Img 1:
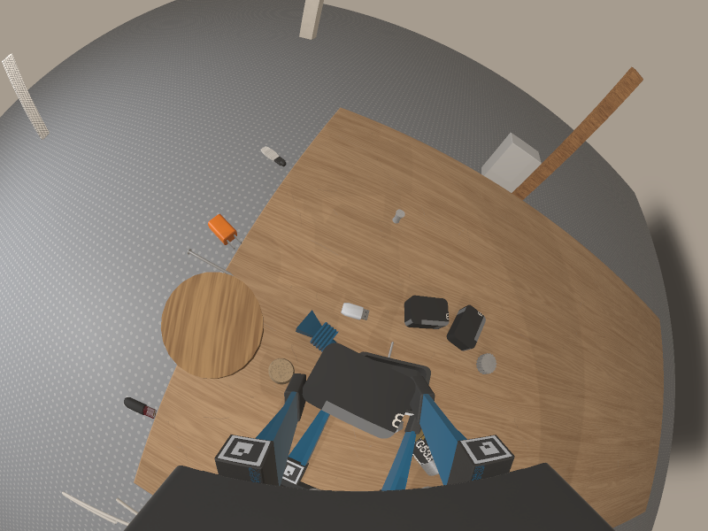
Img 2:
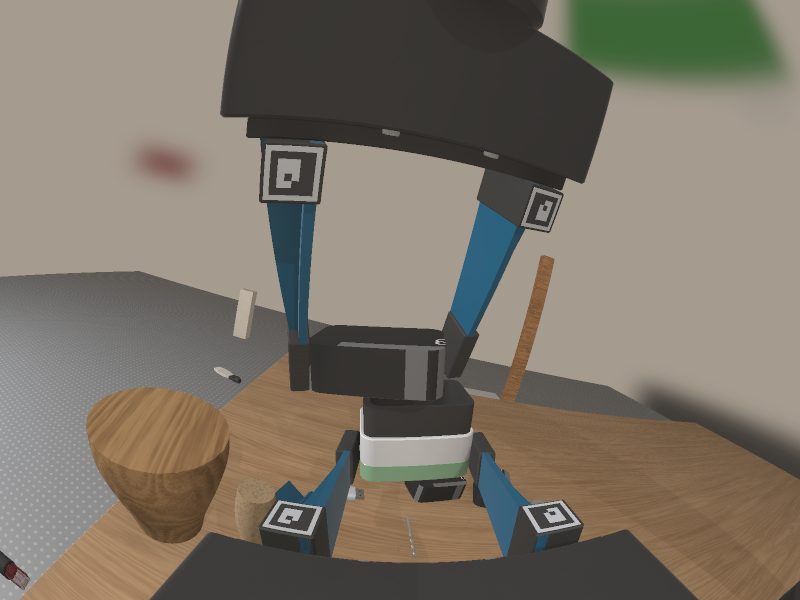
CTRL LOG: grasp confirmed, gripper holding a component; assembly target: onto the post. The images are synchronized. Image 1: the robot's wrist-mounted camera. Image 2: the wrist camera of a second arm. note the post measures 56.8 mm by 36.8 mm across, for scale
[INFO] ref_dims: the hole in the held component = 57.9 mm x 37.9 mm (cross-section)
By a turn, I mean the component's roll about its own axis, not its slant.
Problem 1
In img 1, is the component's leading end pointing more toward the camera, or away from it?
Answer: Away
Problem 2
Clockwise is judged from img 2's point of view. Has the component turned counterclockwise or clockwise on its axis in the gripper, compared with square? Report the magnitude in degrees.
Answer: 26 degrees clockwise
